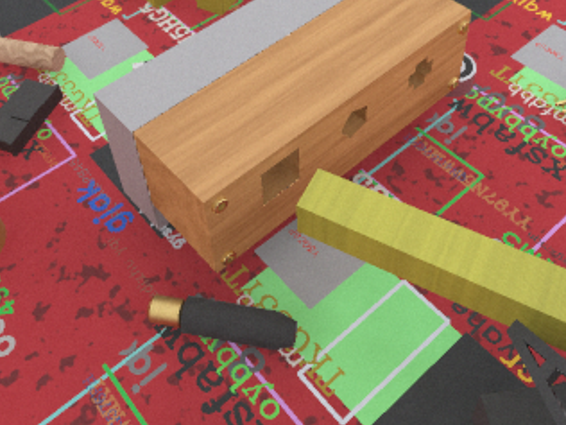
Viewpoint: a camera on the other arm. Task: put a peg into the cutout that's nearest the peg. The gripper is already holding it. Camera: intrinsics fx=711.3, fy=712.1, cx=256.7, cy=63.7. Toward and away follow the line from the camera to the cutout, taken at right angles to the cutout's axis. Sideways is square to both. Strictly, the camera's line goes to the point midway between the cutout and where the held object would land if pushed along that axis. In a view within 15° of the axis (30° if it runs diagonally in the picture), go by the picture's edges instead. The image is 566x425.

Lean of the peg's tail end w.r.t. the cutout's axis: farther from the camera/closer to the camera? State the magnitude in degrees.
Farther, 10°
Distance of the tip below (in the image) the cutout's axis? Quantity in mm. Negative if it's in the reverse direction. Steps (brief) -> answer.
Tip at (307, 200), cutout at (281, 176)
Gap along the axis ≈ 13.9 mm
Pushed straight in, it lands at (281, 176)
Its miss has a component of 0.2 px up in the image
Scale that way ≈ 2.79 px/mm
Offset = 0.2 / 2.79 = 0.1 mm
Answer: -0.1
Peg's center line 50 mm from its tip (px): (447, 259)
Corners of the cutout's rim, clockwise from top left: (261, 175), (298, 148), (299, 178), (264, 205)
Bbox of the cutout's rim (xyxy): [261, 148, 299, 205]
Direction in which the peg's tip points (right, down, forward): [-0.87, -0.31, 0.38]
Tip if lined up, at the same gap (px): (307, 200)
